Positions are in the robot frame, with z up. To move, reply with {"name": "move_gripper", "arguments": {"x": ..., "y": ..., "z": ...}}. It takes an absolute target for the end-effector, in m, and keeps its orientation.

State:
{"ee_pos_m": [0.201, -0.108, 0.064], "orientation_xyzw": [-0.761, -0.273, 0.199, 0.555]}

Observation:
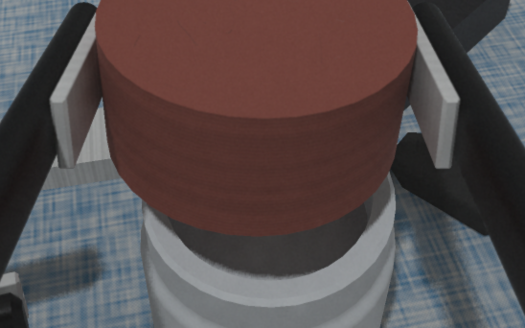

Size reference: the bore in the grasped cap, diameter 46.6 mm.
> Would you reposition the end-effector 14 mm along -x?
{"name": "move_gripper", "arguments": {"x": 0.187, "y": -0.108, "z": 0.064}}

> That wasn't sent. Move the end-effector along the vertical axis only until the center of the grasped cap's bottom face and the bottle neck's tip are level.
{"name": "move_gripper", "arguments": {"x": 0.201, "y": -0.108, "z": 0.052}}
